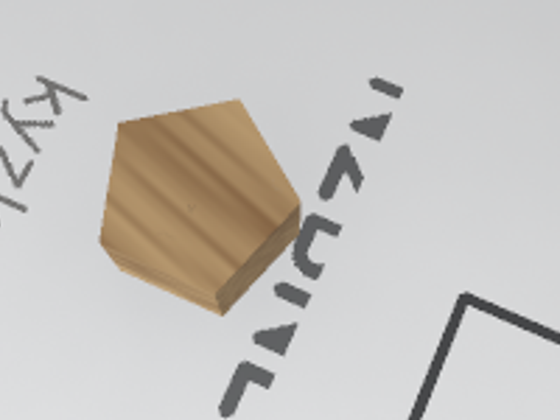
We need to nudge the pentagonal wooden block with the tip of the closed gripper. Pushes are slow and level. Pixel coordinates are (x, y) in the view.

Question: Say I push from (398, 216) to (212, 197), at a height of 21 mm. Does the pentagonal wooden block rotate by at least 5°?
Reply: No

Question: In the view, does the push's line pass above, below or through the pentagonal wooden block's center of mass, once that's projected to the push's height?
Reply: Through it

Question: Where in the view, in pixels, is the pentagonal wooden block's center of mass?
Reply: (199, 208)
